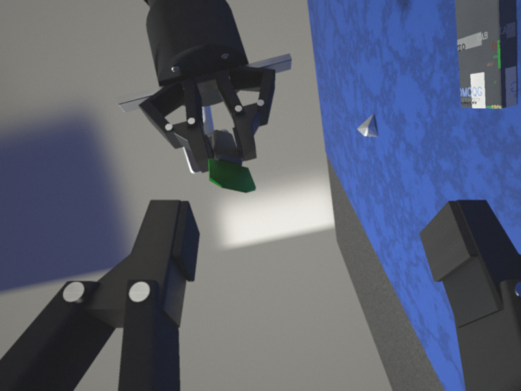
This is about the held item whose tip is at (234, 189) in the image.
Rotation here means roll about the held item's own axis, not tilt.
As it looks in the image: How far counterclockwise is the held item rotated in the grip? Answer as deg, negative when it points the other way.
-29.6
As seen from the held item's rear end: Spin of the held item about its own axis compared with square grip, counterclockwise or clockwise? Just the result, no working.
counterclockwise
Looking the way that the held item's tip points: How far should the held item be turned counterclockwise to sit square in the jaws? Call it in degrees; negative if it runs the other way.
-29.6
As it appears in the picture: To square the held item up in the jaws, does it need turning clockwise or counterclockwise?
counterclockwise
